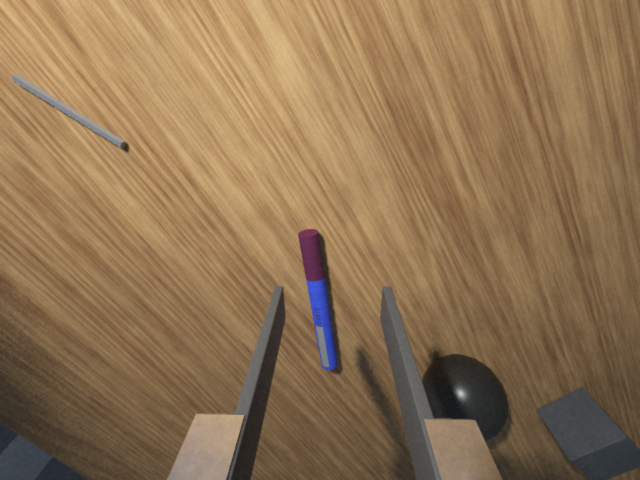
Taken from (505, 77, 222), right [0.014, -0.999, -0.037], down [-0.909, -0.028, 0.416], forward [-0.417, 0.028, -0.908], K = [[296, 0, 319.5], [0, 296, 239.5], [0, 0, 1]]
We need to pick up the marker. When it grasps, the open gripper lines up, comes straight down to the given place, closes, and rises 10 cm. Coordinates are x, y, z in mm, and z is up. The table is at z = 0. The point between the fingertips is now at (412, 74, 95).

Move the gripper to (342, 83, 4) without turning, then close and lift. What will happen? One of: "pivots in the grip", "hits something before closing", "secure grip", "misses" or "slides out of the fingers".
secure grip

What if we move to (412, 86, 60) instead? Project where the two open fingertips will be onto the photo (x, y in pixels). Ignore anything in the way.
(273, 267) and (352, 268)

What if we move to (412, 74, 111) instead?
(279, 323) and (386, 323)

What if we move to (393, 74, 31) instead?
(298, 270) and (365, 270)

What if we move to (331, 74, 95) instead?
(289, 405) and (368, 406)
